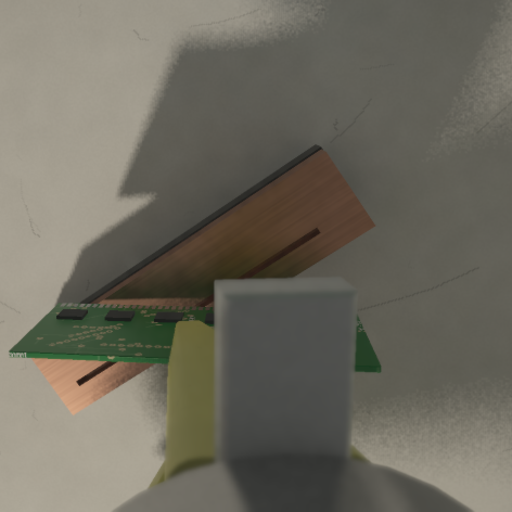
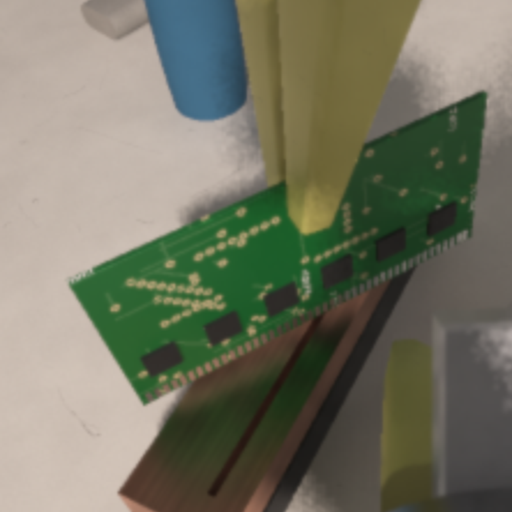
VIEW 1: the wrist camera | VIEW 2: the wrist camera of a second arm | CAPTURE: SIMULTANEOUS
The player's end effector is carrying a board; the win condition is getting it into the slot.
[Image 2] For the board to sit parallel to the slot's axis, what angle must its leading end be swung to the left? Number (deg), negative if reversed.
+2
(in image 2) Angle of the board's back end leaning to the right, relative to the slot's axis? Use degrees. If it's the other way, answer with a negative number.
-2
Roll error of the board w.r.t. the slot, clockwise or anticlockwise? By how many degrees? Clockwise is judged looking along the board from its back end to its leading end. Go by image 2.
Clockwise, 34 deg
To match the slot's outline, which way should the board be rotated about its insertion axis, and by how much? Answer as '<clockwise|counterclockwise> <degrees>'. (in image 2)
counterclockwise 34
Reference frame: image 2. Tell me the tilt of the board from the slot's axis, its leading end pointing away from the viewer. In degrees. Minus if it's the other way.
+1
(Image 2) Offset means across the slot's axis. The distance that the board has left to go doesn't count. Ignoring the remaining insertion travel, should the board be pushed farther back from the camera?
No.
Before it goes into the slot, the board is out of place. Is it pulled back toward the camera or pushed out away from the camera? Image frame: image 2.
Pushed out
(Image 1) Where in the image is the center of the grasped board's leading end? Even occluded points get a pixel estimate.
[201, 309]
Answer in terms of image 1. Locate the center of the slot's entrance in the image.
[192, 310]
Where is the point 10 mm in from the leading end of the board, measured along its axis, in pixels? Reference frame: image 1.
[198, 318]
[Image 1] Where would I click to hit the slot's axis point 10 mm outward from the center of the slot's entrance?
[190, 320]
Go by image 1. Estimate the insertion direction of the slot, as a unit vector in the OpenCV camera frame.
[0.15, -0.20, 0.97]
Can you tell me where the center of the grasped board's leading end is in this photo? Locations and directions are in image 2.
[316, 314]
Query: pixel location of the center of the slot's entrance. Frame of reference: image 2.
[310, 331]
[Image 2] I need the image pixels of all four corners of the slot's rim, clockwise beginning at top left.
[378, 211], [385, 213], [219, 490], [211, 486]
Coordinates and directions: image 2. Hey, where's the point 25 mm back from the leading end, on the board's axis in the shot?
[305, 246]
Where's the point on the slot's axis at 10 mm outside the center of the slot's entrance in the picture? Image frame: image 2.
[307, 306]
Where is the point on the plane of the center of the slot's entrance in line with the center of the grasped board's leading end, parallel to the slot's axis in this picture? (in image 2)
[317, 321]
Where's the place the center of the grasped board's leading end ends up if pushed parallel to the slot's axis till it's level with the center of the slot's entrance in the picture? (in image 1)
[201, 306]
